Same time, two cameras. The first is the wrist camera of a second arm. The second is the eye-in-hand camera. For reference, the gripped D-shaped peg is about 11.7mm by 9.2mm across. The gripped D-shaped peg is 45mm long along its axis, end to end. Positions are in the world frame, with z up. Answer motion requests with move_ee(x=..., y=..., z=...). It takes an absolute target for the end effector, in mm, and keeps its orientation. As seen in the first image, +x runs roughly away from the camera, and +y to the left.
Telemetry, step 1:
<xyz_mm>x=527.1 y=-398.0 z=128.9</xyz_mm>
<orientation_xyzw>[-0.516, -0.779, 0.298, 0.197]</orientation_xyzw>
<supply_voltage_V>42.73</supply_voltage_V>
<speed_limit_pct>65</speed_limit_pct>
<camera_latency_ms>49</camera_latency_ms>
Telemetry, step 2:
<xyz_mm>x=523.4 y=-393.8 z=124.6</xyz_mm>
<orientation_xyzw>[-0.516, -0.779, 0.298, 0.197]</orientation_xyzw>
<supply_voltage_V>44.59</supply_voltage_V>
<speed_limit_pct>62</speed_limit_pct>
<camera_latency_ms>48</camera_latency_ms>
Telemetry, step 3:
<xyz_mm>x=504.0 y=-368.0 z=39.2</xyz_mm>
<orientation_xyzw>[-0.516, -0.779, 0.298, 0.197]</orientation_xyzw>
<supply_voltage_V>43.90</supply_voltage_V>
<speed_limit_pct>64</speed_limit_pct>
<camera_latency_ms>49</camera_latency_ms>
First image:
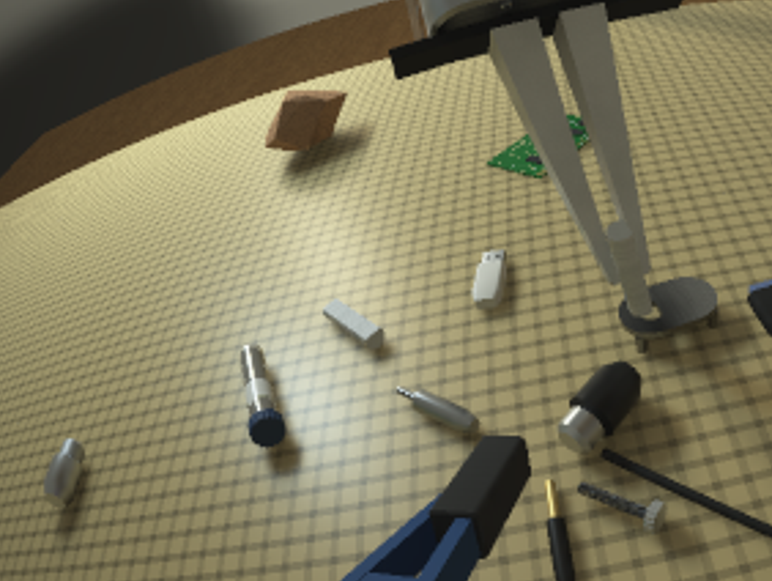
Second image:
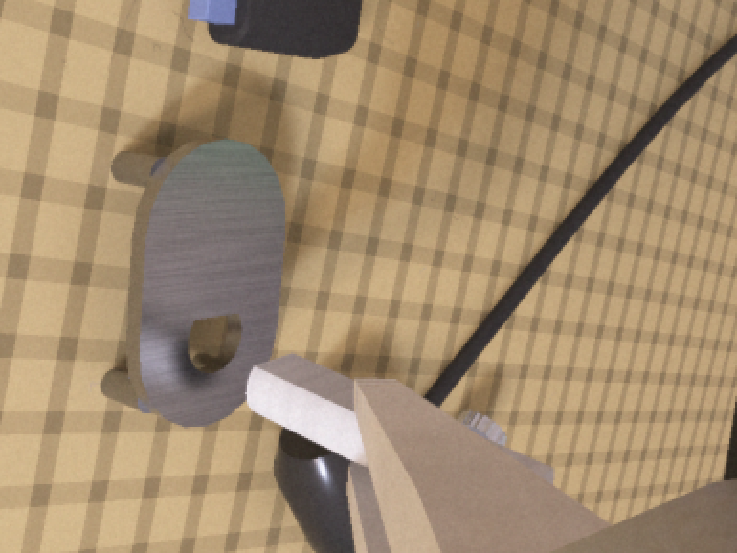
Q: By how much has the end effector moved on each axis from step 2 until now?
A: x=-19.4 y=25.8 z=-85.4

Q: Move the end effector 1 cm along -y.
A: move_ee(x=504.0, y=-378.0, z=39.2)

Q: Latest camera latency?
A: 49 ms
